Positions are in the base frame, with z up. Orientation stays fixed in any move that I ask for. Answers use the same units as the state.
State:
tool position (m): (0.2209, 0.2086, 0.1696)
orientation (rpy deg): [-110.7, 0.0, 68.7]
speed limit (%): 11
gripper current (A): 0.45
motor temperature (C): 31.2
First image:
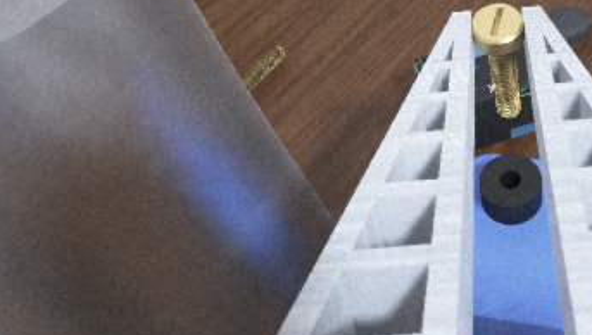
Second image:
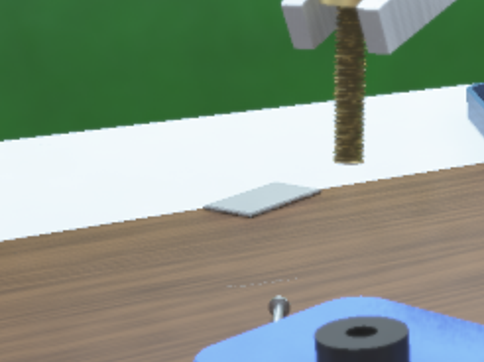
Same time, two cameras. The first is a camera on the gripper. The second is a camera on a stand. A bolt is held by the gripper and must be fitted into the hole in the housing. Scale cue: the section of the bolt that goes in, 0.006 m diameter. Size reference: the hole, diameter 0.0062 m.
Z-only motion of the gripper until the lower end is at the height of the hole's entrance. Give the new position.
(0.2209, 0.2086, 0.1370)
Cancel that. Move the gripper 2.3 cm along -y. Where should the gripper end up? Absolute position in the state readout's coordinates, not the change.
(0.2209, 0.1856, 0.1696)
